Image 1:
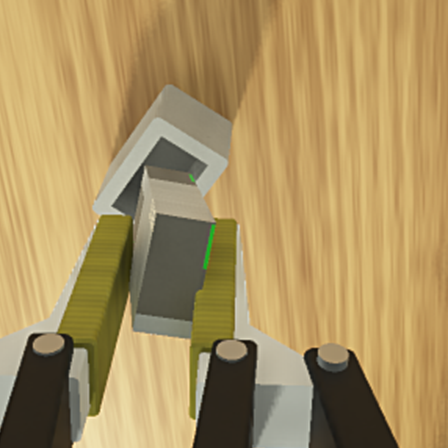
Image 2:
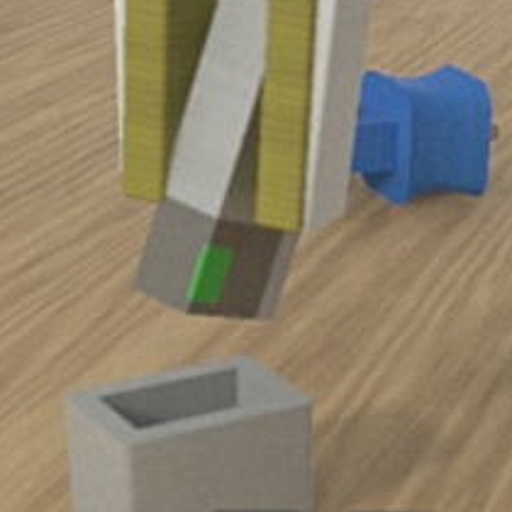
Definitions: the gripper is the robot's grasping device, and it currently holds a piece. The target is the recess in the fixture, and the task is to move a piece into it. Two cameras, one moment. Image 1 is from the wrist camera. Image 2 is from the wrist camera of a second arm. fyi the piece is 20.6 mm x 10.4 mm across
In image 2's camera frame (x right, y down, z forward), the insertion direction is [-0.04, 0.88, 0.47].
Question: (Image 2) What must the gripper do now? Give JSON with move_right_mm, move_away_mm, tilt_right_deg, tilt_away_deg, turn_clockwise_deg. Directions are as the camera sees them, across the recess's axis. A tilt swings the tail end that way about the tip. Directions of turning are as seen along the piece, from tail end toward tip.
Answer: {"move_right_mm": -2.4, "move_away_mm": 0.0, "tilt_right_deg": -19, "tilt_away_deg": -10, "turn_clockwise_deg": 21}
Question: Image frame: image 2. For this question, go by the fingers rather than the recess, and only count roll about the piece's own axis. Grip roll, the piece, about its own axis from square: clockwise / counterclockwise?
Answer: Clockwise
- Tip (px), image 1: [159, 213]
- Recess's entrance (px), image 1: [158, 186]
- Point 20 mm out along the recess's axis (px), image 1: [146, 231]
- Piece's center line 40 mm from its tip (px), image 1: [172, 271]
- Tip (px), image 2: [203, 304]
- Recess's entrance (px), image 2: [189, 397]
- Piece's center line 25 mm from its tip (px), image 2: [257, 137]
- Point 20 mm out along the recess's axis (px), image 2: [185, 268]
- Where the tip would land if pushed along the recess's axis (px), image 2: [206, 397]
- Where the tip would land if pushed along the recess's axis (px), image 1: [167, 182]
